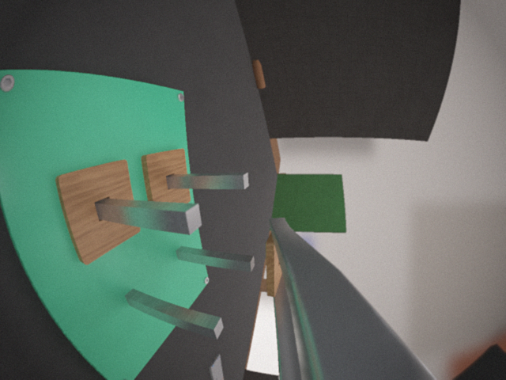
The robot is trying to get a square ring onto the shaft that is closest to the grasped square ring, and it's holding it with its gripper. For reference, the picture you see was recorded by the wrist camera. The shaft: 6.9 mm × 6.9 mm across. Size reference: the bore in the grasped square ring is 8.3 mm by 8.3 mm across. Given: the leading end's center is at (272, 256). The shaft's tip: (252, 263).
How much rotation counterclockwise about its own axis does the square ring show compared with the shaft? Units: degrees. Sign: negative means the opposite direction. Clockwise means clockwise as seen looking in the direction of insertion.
-3

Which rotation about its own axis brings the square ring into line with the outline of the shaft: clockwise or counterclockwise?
Counterclockwise

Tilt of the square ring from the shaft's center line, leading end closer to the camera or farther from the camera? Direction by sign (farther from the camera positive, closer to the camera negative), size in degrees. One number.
0

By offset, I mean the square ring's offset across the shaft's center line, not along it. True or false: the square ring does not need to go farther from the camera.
True

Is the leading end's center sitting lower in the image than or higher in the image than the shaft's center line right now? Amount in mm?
6 mm higher

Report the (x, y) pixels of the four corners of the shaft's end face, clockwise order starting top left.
(253, 255), (254, 265), (251, 271), (250, 262)

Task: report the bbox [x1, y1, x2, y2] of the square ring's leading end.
[265, 218, 277, 297]

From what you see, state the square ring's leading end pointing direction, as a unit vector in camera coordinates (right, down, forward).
[-0.96, -0.01, 0.28]

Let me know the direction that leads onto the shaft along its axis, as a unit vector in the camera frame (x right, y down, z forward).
[-0.96, -0.01, 0.28]

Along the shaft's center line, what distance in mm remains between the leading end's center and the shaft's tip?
10 mm

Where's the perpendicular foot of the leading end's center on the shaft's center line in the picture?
(269, 265)

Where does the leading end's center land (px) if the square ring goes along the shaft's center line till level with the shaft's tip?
(256, 255)
